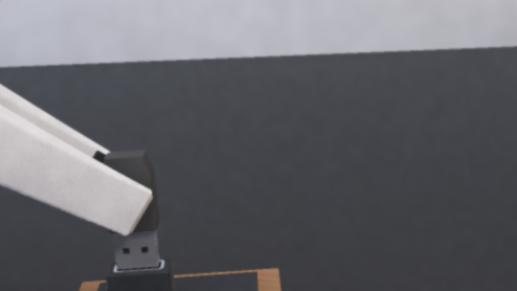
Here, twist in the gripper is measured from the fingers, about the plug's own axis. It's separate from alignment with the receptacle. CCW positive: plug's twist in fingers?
-12°
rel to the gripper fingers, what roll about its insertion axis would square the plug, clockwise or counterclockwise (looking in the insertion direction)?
counterclockwise
